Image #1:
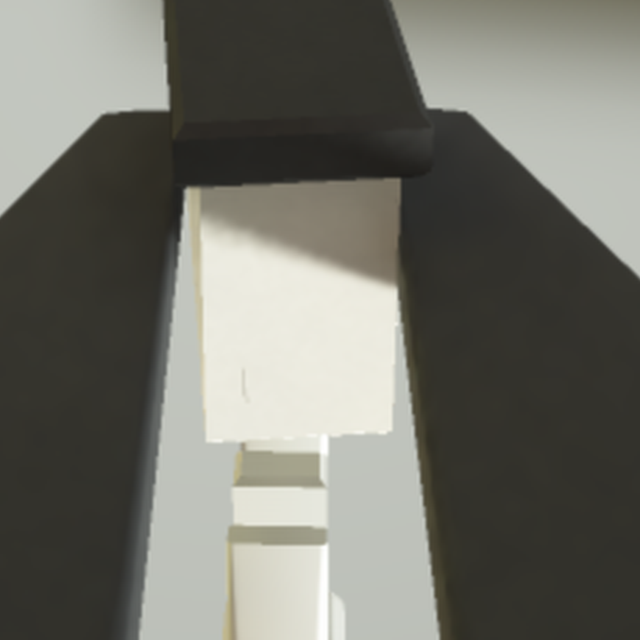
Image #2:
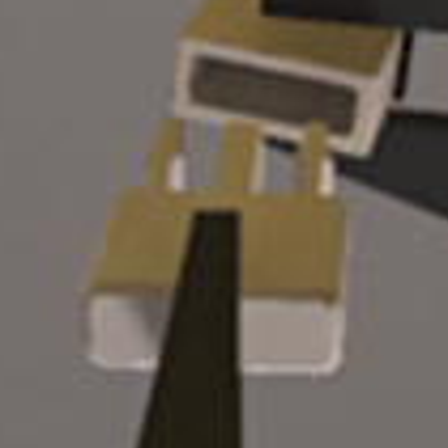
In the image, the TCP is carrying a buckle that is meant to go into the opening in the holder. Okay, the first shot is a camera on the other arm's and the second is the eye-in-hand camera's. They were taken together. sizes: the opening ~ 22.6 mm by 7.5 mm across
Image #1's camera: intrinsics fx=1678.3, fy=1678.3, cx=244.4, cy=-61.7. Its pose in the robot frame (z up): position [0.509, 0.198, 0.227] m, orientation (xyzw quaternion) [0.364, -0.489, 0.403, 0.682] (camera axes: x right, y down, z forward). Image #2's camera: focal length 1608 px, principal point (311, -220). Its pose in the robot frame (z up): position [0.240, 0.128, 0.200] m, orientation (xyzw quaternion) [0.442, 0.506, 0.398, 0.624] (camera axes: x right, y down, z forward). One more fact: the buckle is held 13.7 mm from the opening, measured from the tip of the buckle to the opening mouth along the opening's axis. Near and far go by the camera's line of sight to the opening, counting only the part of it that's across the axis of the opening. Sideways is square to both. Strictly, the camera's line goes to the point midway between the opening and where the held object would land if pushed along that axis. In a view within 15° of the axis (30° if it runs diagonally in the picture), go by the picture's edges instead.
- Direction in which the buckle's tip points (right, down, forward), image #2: [0.05, -0.26, 0.96]
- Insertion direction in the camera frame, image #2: [0.23, -0.25, 0.94]
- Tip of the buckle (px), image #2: (245, 144)
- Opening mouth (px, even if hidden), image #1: (279, 309)
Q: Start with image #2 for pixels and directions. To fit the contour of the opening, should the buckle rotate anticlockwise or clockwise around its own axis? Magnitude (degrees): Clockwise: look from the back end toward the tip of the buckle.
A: Clockwise, 7°
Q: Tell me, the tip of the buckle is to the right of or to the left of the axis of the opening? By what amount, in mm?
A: Right, 0.2 mm
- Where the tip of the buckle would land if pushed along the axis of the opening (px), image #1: (280, 312)
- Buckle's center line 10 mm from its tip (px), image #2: (238, 185)
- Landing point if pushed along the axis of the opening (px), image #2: (273, 96)
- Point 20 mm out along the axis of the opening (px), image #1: (280, 527)
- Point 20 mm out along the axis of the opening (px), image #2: (229, 168)
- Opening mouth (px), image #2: (271, 95)
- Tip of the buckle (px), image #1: (280, 464)
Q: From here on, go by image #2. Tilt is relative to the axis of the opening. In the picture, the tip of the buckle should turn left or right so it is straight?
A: right
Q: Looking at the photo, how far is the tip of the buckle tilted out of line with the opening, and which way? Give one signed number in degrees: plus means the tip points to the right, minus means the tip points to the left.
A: -9°
